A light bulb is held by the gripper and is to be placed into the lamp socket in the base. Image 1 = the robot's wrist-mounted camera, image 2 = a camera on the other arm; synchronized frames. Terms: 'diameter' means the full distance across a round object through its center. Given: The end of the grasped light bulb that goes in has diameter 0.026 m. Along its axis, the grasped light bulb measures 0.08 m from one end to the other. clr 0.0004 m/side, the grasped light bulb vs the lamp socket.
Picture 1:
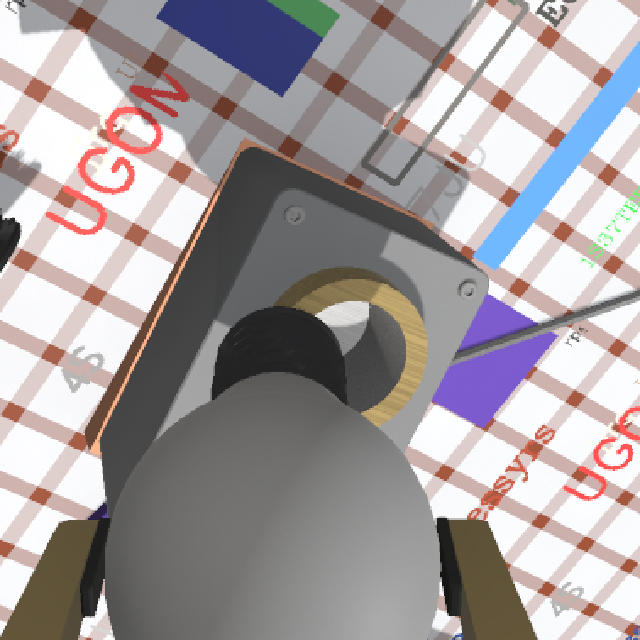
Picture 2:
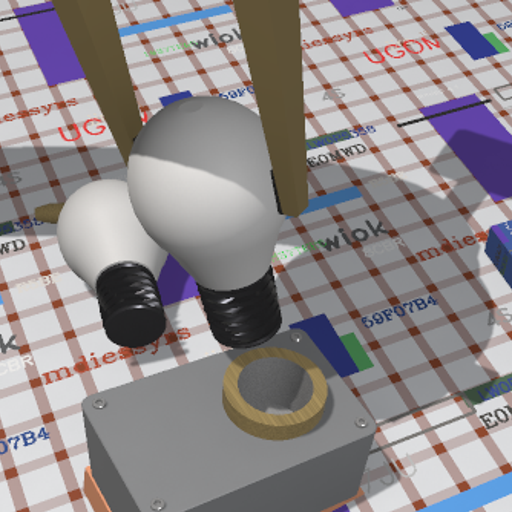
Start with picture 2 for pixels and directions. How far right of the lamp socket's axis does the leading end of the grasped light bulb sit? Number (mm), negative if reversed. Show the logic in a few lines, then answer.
Leading end at [247, 325], lamp socket at [275, 385]
Gap along the axis ≈ 12.2 mm
Pushed straight in, it lands at [244, 350]
Its miss has a component of 34.6 px left
Scale that way ≈ 2.82 px/mm
Offset = 34.6 / 2.82 = 12.3 mm
Final answer: -12.3
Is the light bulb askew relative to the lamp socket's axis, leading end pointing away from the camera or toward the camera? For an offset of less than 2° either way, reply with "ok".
toward
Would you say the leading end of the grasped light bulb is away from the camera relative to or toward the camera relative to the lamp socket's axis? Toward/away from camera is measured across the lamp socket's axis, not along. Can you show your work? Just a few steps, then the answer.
Picture 2: leading end at [247, 325], lamp socket at [275, 385]
Picture 1: leading end at [280, 361], lamp socket at [348, 359]
Let g be the gap along the axis, d the offset away from picture 2's camera, and s the offset to the right in picture 2
s ≈ -12.3 mm
In picture 2 it looks 19.2 mm out along the axis: 0.67 g + 0.74 d + 0.02 s = 19.2
In picture 1 it looks -7.6 mm out along the axis: 0.5 g - 0.86 d + 0.05 s = -7.6
Solving: g = 12.2 mm, d = 15.2 mm
Final answer: away
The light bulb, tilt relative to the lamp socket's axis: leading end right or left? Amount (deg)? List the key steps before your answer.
Leading end at [247, 325]
50 mm back along its center line: [215, 200]
If it were straight, that would be at [257, 206]
The difference has a component of 43.3 px left
At about 3.34 px/mm, that's 43.3 / 3.34 = 13.0 mm
Its rear end leans asin(13.0 / 50) = 15° that way, so its leading end points right
Final answer: 15° right
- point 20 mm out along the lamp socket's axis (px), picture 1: [378, 401]
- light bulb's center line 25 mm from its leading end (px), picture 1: [277, 434]
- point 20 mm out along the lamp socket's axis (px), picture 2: [281, 345]
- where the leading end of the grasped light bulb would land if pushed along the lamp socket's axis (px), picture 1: [267, 336]
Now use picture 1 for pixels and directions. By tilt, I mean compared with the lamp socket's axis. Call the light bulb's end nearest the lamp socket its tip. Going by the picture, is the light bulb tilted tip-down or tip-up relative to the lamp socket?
tip-up
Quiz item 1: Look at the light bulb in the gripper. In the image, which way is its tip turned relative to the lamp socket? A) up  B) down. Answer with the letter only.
A
